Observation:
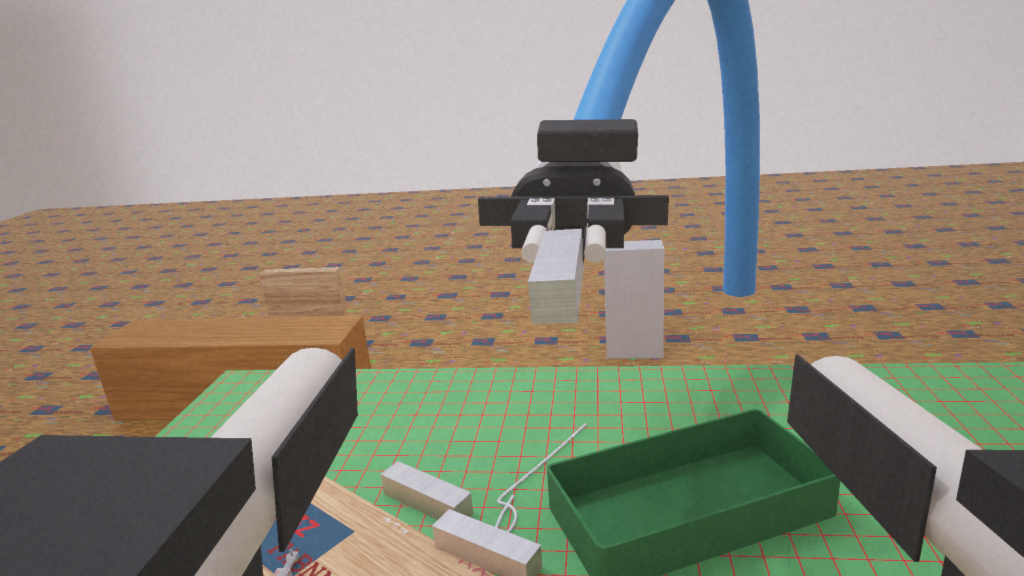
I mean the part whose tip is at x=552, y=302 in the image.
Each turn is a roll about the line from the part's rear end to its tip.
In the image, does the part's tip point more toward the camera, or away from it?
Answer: Toward
